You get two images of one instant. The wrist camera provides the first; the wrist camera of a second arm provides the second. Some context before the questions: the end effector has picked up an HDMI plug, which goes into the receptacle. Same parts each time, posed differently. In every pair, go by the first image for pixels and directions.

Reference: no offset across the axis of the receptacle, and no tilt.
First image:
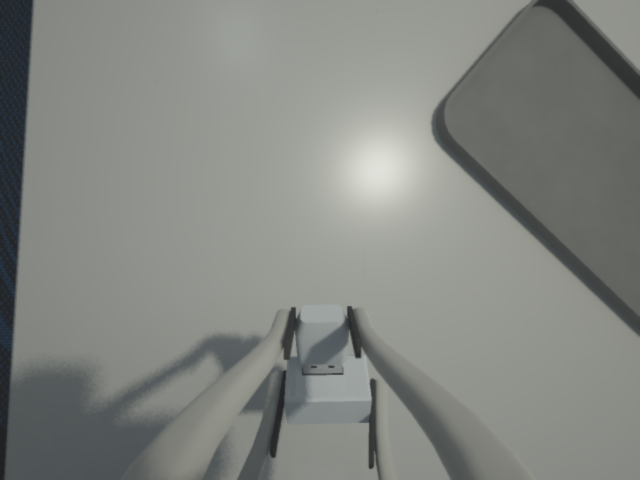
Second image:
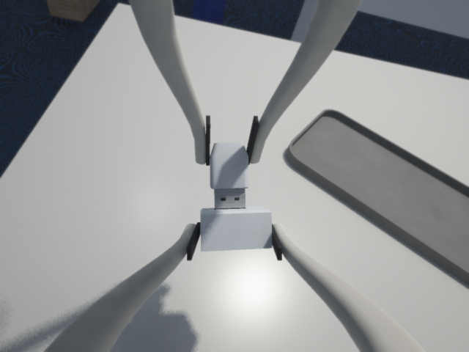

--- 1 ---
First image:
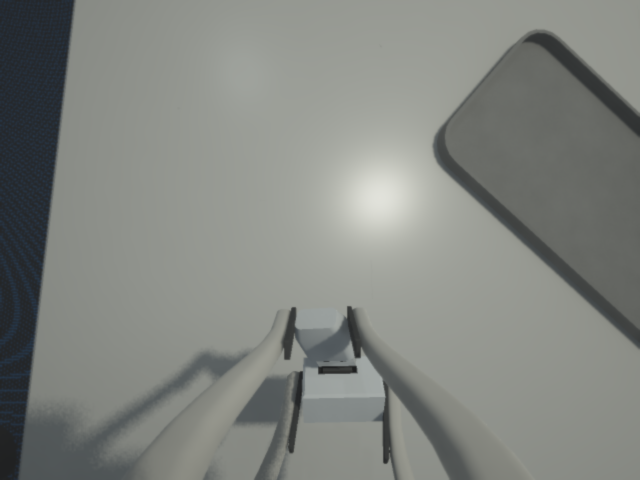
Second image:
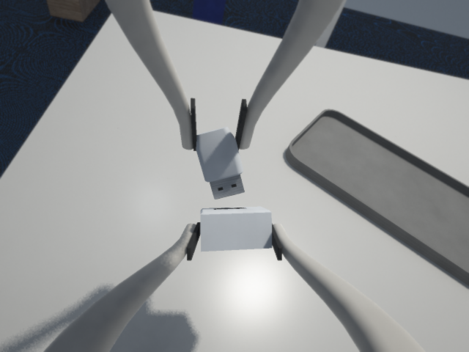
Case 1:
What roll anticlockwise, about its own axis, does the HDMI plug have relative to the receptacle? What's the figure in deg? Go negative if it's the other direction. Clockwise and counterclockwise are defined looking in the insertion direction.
-9
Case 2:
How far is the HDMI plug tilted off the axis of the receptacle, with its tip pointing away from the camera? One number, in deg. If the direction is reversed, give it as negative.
+14
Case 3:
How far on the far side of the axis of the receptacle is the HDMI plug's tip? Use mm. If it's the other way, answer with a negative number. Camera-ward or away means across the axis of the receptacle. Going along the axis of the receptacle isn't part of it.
-1.7
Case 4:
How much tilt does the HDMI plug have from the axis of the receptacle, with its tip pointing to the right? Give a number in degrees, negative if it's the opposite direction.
+14
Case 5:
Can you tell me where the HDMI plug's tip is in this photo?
(337, 360)
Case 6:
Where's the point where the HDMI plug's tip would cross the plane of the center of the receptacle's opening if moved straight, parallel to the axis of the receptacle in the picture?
(337, 371)
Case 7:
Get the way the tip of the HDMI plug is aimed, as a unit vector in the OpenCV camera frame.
[0.27, 0.67, 0.69]

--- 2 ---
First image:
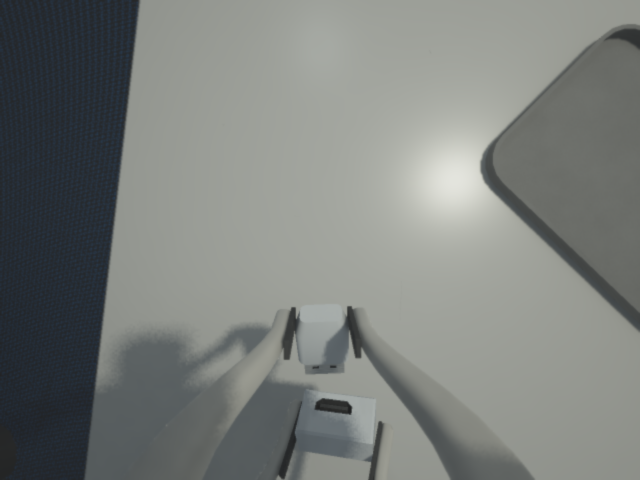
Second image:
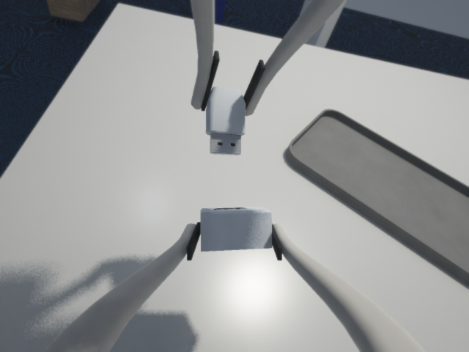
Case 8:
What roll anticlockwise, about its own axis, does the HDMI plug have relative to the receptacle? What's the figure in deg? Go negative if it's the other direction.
+11
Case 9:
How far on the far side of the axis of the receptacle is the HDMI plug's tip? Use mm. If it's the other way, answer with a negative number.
+0.4
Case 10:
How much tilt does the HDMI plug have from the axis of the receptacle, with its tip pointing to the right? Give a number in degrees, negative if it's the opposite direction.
-2
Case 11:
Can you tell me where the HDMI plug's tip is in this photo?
(324, 368)
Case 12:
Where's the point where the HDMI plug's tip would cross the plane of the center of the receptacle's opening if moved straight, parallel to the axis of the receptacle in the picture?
(329, 405)
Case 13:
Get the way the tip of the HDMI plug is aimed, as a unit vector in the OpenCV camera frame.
[0.05, 0.80, 0.59]
